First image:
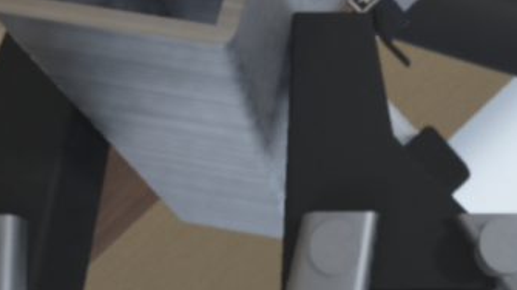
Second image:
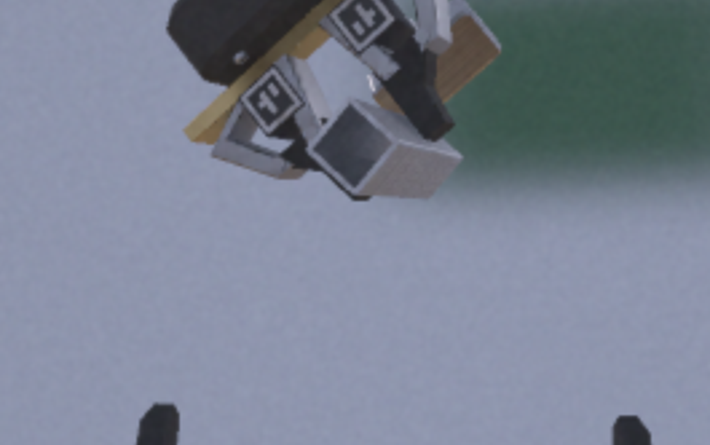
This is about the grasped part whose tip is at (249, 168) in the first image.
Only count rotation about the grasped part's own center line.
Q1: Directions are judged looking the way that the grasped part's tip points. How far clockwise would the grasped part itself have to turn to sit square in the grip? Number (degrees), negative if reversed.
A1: -9.8
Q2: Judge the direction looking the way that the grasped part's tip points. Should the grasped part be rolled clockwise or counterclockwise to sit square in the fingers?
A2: counterclockwise
